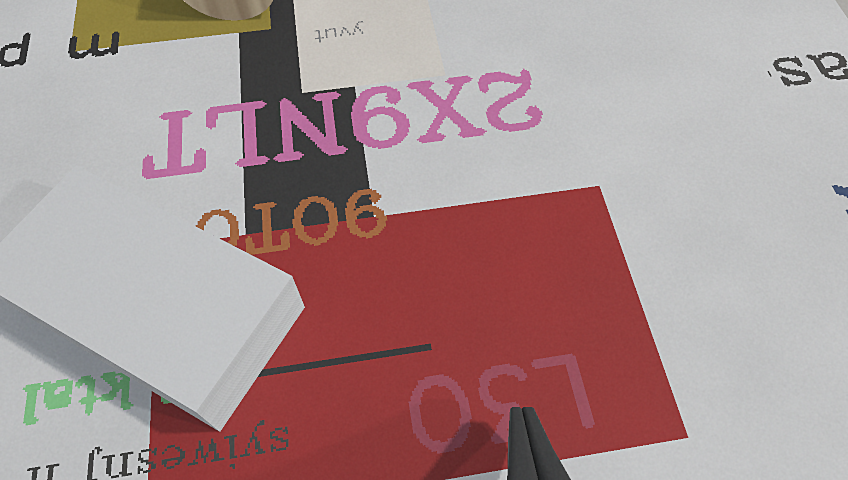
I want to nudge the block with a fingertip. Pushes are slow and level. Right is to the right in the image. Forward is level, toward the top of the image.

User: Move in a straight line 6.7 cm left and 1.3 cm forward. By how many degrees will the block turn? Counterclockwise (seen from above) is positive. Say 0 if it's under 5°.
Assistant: -9
